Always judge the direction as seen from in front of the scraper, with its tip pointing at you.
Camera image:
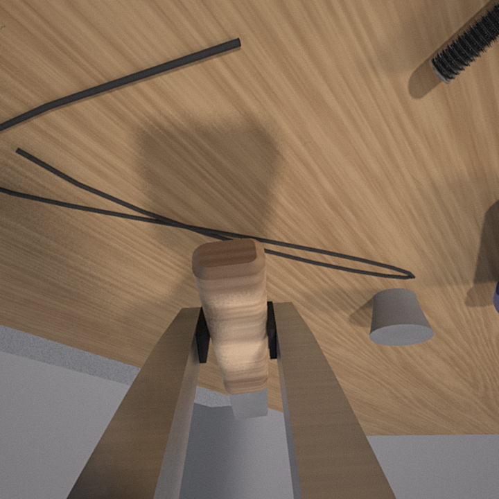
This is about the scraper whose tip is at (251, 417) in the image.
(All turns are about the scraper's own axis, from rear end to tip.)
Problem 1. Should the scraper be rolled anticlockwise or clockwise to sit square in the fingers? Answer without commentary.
anticlockwise
